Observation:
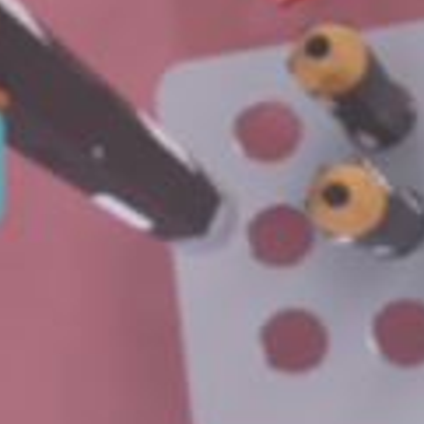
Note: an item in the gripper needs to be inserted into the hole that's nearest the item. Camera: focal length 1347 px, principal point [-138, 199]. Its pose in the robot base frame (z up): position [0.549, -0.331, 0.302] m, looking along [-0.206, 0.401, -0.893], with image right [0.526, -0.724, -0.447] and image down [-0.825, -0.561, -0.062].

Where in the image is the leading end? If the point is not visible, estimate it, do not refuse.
[199, 217]
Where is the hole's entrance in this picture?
[280, 235]
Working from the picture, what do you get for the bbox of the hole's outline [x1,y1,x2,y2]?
[247, 203, 313, 267]
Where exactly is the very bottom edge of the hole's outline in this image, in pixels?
[280, 267]
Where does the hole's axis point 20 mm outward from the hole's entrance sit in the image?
[259, 230]
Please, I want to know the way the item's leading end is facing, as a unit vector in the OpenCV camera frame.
[0.45, 0.18, 0.88]
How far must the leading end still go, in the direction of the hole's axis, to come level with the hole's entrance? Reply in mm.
Unclear when looking along the axis: roughly 58 to 84 mm. A look from the side would help.
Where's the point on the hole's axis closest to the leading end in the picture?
[200, 217]
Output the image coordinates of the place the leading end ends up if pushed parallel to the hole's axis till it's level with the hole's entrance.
[279, 235]
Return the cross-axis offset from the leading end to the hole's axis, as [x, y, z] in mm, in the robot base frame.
[0.1, -0.1, 0.0]
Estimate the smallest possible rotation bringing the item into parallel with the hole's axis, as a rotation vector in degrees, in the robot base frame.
[4, -5, 0]
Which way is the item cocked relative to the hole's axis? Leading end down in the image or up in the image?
down
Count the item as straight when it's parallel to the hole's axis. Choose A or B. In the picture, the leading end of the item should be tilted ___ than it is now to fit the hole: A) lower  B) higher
B
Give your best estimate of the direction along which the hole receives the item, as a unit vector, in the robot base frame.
[0.00, 0.00, -1.00]
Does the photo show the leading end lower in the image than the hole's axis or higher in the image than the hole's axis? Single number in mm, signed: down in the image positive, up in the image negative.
0
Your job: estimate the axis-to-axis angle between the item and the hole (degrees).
7 degrees
